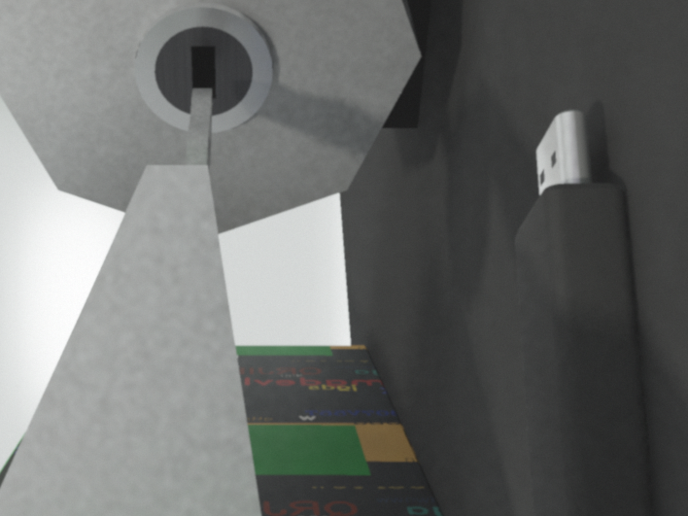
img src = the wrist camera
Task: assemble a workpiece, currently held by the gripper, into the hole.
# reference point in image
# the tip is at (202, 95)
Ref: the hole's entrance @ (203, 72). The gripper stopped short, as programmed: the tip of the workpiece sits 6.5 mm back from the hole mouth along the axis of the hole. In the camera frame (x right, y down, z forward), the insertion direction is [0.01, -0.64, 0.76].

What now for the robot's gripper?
It's lined up and straight, so push it straight in.
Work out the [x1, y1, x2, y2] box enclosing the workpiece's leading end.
[192, 88, 212, 103]
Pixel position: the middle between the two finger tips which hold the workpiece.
(184, 303)
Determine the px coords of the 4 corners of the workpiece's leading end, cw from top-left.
(192, 88), (211, 88), (212, 103), (193, 103)
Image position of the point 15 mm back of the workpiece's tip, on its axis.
(198, 159)
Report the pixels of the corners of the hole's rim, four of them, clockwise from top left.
(191, 46), (215, 46), (216, 98), (192, 98)
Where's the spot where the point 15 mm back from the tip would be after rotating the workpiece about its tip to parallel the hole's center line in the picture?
(198, 158)
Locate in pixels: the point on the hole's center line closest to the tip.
(202, 96)
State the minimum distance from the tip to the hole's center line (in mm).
0.2 mm
